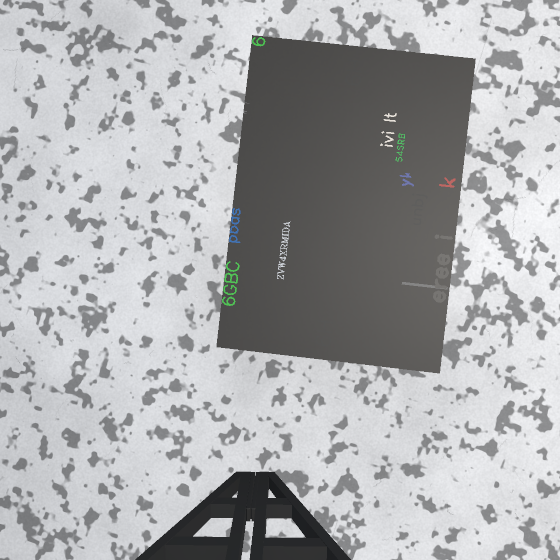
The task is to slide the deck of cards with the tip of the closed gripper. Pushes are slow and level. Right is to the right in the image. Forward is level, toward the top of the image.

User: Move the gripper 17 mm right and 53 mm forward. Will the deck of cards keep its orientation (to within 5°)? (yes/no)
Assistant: yes

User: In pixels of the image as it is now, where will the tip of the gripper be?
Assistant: [312, 303]

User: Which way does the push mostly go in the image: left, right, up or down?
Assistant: up

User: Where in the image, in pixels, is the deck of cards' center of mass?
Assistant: [341, 208]

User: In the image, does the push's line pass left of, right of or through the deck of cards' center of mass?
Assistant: Through it

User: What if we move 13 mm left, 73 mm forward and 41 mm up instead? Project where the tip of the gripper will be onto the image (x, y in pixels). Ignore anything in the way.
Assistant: [179, 217]
